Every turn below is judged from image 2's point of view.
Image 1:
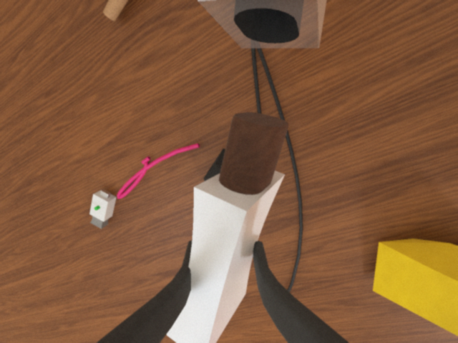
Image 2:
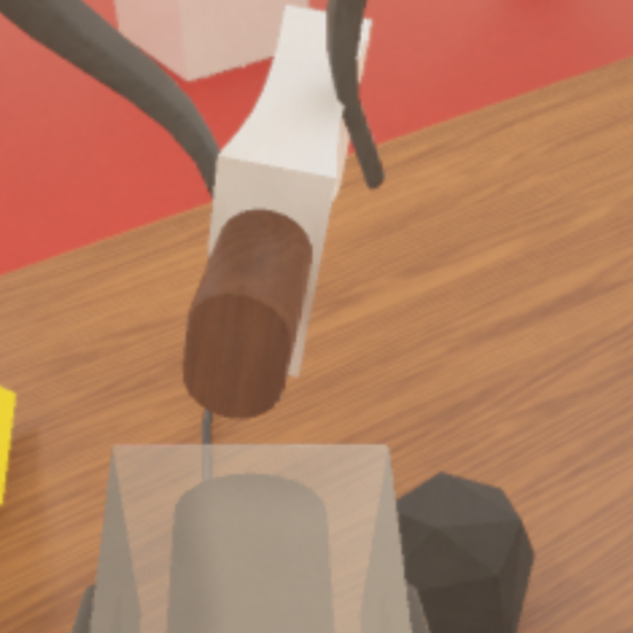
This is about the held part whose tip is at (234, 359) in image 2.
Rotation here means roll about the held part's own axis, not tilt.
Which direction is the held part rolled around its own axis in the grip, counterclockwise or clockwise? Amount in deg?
Clockwise, 28°
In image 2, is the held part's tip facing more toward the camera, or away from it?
Toward
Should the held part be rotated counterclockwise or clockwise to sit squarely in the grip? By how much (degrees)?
Counterclockwise, 28°
